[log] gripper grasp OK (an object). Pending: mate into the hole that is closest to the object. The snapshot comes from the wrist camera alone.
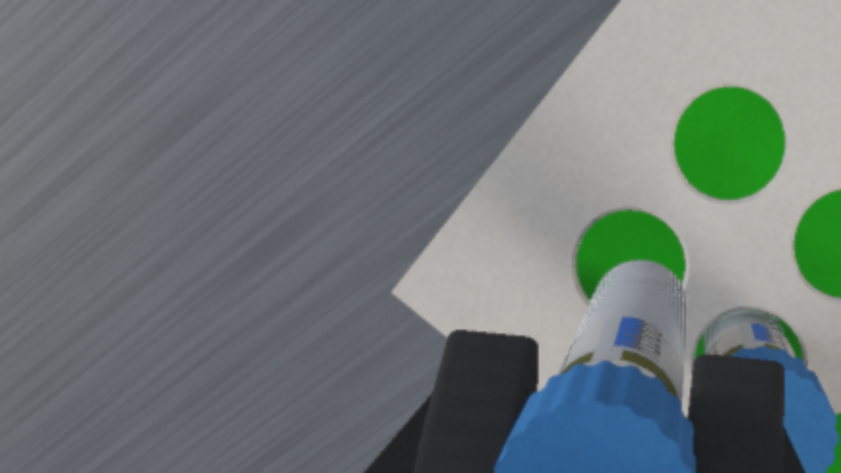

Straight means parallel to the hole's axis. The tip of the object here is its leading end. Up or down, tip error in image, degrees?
Up 2°
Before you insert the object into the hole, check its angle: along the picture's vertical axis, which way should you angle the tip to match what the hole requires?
Down
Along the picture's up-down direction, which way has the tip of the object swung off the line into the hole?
Upward
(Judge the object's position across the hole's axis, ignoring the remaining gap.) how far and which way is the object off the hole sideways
1.4 mm right
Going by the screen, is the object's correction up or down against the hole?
The correction is up on the screen.
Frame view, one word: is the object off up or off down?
down
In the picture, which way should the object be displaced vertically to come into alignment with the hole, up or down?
Up
